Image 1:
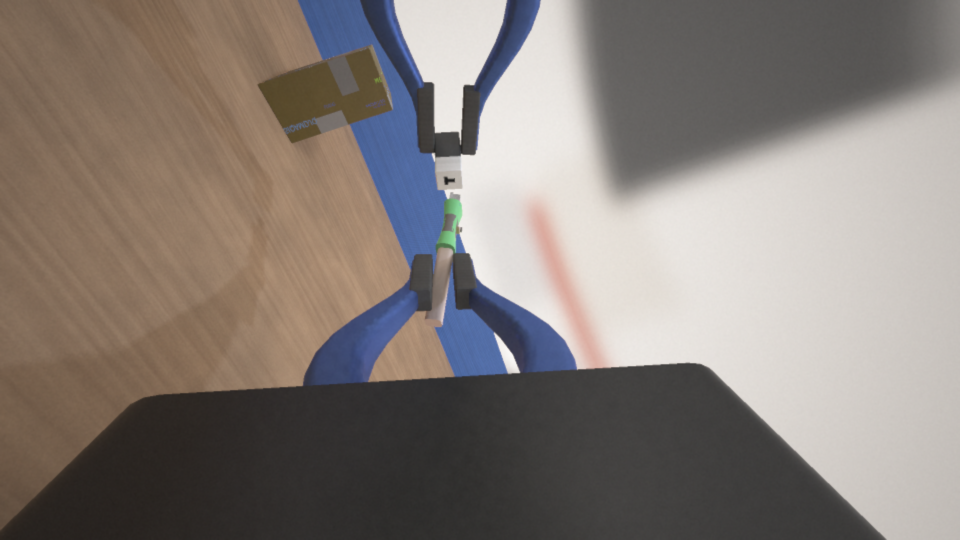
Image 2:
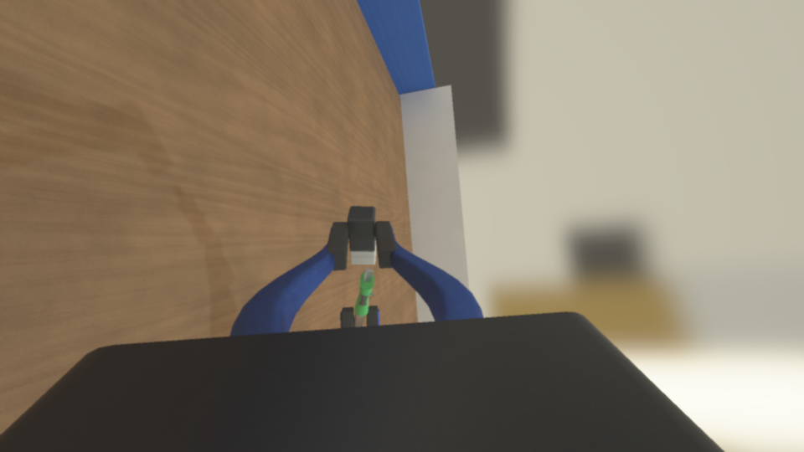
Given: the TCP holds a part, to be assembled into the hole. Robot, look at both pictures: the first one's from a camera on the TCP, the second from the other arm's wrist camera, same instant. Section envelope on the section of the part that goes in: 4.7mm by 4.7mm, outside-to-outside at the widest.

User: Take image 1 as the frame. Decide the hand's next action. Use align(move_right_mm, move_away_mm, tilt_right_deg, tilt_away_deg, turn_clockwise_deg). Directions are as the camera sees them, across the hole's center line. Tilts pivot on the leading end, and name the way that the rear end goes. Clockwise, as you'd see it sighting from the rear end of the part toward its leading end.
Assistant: align(-2.6, 0.2, 10, 0, 0)

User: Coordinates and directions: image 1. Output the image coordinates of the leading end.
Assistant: [455, 195]

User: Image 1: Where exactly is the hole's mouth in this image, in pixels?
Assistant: [449, 180]

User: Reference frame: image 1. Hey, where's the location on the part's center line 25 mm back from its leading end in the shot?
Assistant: [448, 238]

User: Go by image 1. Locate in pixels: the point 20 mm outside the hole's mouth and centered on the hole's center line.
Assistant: [451, 212]

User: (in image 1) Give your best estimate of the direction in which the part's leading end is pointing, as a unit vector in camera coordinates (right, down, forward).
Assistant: [0.09, -0.85, 0.52]

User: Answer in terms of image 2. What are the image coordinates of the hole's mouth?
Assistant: [363, 256]

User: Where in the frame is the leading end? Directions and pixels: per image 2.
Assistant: [369, 270]

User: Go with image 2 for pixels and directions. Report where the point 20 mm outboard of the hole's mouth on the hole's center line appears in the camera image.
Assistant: [365, 282]

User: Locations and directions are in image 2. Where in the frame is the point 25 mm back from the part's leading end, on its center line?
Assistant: [363, 299]

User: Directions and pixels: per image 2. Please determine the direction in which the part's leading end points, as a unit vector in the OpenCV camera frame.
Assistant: [0.21, -0.79, -0.57]

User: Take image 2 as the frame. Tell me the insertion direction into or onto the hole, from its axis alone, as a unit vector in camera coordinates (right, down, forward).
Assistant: [0.04, -0.81, -0.59]

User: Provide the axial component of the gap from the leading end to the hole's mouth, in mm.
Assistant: 10.1 mm

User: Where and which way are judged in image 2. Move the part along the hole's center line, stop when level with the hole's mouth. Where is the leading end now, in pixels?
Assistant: [368, 257]

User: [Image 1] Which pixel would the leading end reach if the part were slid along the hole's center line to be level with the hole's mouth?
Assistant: [454, 180]

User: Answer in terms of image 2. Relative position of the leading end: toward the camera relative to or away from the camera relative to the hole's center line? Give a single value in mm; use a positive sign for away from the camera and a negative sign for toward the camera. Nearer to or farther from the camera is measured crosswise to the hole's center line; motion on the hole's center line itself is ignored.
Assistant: -0.4
